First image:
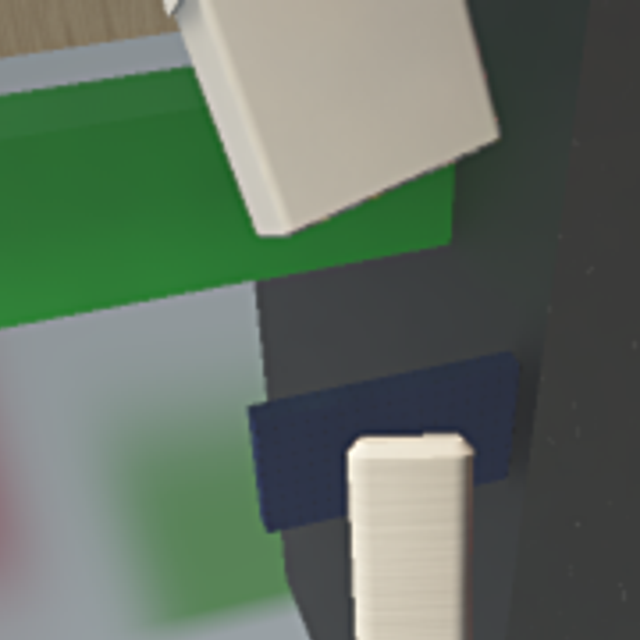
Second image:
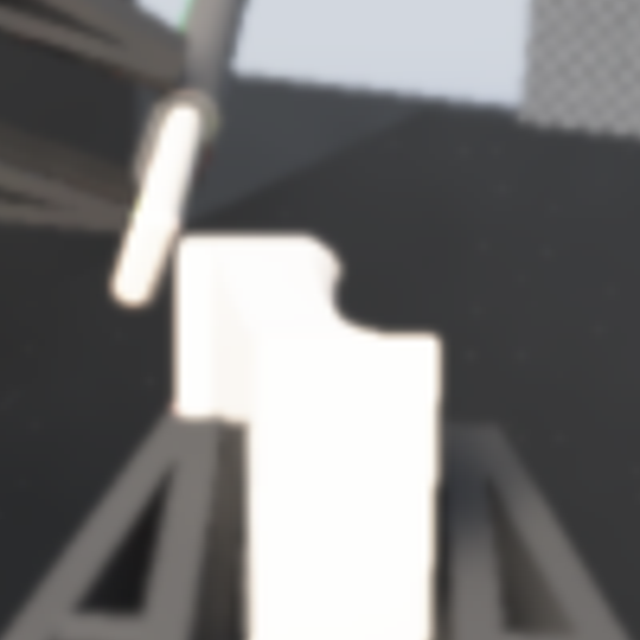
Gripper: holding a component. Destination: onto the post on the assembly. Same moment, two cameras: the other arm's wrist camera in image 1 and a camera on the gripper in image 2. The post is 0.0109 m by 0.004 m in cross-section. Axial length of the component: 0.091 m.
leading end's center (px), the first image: [375, 191]
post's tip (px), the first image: [410, 439]
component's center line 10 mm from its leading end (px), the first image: [331, 53]
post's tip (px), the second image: [145, 262]
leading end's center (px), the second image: [246, 346]
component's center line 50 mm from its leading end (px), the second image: [283, 429]
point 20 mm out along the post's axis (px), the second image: [122, 343]
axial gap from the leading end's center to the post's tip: 17.6 mm
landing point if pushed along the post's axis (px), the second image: [256, 275]
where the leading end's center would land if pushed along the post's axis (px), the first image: [381, 408]
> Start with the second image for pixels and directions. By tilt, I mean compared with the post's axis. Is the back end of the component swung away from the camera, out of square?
No
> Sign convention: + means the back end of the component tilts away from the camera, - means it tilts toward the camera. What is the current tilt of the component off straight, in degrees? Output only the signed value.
-18
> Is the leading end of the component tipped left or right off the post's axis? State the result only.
left
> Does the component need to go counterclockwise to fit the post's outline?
No
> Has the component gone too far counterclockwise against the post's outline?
Yes
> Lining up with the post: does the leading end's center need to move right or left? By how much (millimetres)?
left, 11.2 mm
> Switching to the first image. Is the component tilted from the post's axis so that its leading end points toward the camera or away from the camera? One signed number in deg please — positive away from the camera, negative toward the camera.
0
